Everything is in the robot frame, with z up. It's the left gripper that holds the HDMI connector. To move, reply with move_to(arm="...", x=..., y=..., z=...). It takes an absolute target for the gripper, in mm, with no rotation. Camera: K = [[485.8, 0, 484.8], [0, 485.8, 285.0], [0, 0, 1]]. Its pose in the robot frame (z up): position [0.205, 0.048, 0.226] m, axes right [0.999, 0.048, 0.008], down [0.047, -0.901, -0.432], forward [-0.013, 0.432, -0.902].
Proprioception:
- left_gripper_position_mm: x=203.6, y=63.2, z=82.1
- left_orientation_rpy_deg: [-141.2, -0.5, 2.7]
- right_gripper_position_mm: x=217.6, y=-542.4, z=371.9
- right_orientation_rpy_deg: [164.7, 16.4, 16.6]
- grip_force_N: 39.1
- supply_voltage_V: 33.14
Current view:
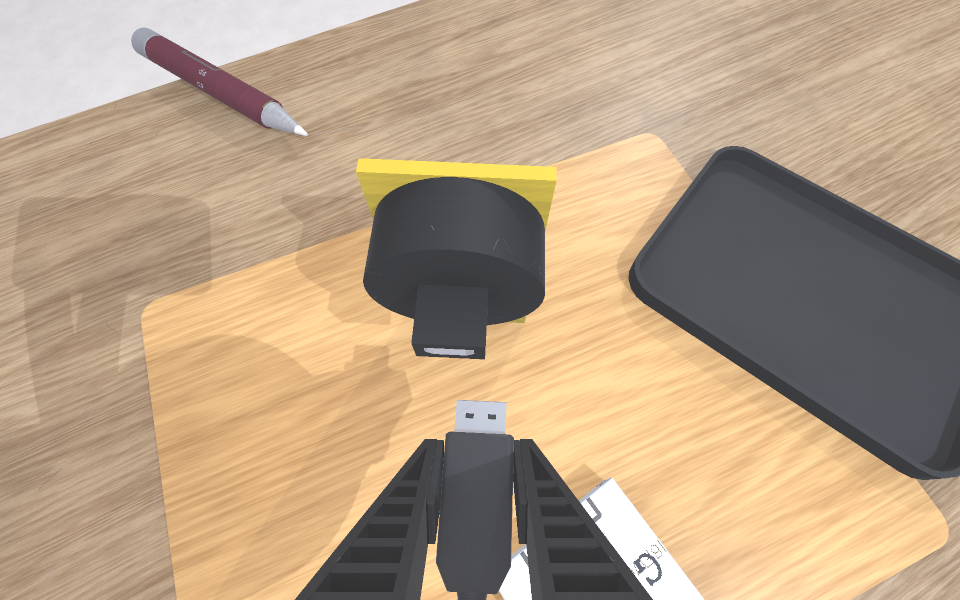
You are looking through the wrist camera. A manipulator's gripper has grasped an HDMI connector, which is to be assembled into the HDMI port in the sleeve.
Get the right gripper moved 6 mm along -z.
move_to(arm="right", x=217.6, y=-542.4, z=365.9)
